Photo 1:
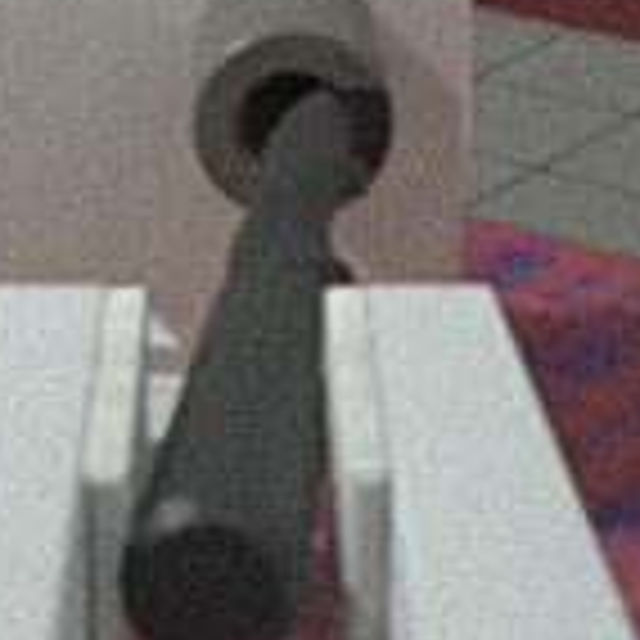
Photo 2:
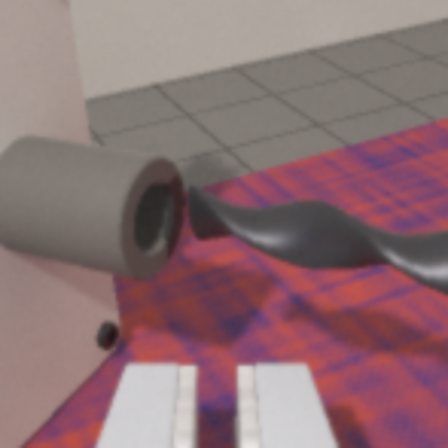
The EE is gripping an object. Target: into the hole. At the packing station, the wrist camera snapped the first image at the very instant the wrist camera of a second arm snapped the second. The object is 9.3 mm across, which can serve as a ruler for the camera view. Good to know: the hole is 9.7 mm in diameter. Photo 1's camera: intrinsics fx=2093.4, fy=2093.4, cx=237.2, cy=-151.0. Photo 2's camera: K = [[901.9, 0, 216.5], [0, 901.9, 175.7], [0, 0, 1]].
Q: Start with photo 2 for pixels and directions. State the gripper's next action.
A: Swing the object's rear end 8° away from the viewer, pivoting on its leading end. Move the object 2 mm toward the bottom of the picture and 2 mm toward the viewer. Then push it straight in.
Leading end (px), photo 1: [325, 141]
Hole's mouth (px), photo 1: [292, 126]
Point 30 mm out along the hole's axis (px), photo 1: [302, 260]
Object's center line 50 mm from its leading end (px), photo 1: [269, 356]
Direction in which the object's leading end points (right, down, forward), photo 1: [0.11, -0.14, 0.98]
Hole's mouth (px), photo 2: [154, 218]
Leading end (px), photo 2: [196, 212]
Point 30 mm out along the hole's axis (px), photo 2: [351, 257]
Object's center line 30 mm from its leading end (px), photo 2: [389, 248]
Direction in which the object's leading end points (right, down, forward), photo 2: [-0.81, -0.13, 0.57]
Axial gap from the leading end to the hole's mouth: 6 mm
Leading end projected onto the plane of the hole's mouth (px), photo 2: [163, 206]
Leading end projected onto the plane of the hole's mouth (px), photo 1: [322, 119]

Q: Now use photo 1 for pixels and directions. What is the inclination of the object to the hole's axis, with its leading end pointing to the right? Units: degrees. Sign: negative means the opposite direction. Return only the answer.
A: 6

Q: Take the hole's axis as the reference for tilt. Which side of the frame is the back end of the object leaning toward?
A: Left
